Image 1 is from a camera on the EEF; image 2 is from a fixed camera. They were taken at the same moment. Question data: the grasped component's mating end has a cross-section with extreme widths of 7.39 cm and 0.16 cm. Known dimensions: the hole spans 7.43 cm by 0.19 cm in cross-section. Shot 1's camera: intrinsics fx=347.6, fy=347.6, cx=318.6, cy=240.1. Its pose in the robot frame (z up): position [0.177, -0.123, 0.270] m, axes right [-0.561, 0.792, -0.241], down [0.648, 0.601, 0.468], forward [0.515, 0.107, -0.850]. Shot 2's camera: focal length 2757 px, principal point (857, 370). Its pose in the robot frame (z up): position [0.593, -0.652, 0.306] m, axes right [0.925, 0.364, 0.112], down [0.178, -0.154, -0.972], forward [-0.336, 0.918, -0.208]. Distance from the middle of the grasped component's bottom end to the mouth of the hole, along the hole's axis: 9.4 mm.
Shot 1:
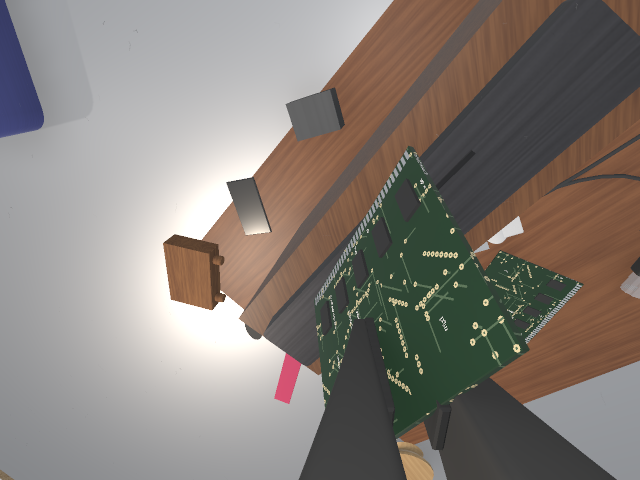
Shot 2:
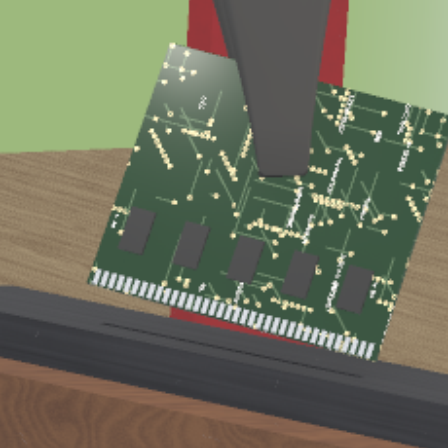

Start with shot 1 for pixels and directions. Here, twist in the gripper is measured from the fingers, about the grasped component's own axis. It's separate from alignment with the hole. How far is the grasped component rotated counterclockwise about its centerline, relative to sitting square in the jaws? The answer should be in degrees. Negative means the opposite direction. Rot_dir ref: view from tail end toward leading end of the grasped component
-22
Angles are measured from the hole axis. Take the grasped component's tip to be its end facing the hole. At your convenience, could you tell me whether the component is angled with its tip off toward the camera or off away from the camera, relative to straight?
Toward
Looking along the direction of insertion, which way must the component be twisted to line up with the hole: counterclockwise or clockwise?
clockwise
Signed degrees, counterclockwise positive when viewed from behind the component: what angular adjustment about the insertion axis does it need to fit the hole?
-12
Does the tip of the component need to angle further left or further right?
Further right
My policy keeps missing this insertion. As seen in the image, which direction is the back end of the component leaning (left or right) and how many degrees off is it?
Right, 21 degrees
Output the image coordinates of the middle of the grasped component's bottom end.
(354, 237)
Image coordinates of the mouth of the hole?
(392, 231)
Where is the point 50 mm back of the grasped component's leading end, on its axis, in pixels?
(388, 377)
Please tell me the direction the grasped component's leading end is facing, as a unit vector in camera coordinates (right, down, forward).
[-0.09, -0.69, 0.72]
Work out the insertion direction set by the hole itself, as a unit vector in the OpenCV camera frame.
[0.24, -0.47, 0.85]
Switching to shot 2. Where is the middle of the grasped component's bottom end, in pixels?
(230, 322)
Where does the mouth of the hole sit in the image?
(229, 349)
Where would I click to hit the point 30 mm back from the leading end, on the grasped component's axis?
(270, 205)
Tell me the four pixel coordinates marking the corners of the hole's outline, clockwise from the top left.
(104, 324), (108, 323), (358, 375), (354, 376)
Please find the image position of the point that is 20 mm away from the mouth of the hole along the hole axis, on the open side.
(234, 269)
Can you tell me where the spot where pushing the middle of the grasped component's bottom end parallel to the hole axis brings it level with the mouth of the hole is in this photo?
(227, 361)
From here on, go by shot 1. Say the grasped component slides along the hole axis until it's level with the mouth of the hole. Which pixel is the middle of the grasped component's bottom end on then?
(358, 225)
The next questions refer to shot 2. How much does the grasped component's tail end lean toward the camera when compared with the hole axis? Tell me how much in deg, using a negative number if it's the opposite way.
-20
